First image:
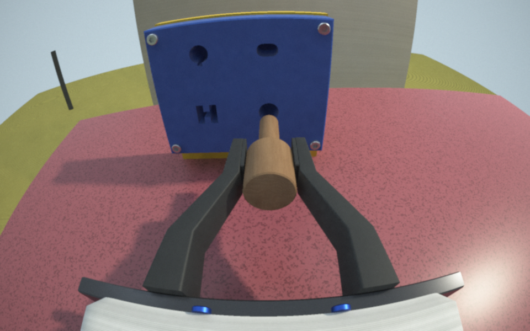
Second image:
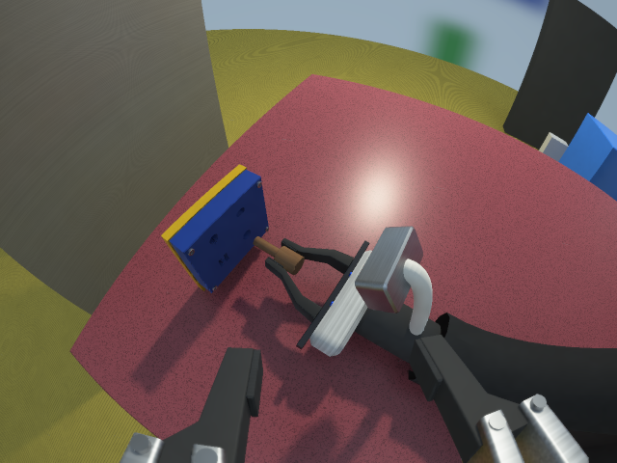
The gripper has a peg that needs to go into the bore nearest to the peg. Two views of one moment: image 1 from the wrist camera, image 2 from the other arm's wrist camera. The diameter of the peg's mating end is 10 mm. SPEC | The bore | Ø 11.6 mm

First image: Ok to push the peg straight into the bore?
Yes. It's lined up and straight, so push it straight in.
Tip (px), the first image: (268, 123)
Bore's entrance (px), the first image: (268, 112)
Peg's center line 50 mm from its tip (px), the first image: (269, 188)
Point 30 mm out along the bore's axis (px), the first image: (269, 140)
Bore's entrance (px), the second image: (246, 234)
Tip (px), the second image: (256, 240)
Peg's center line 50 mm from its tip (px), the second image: (296, 265)
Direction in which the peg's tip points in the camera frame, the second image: [-0.83, -0.45, 0.34]
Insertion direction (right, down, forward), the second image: [-0.83, -0.44, 0.33]
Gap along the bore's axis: 12.5 mm
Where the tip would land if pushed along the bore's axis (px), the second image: (247, 235)
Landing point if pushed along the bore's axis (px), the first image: (268, 112)
